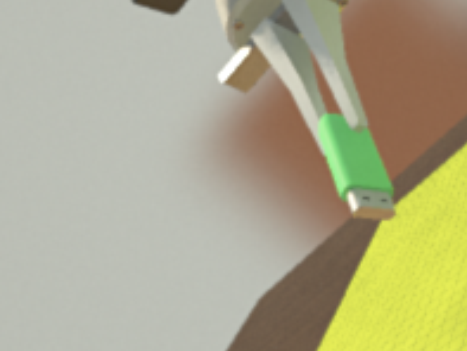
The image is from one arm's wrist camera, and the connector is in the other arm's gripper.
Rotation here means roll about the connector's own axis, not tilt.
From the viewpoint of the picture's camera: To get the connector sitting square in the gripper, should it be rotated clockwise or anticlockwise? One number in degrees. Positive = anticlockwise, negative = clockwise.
-18
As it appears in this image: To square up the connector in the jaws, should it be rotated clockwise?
yes
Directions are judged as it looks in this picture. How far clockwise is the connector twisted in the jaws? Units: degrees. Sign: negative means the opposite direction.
-18
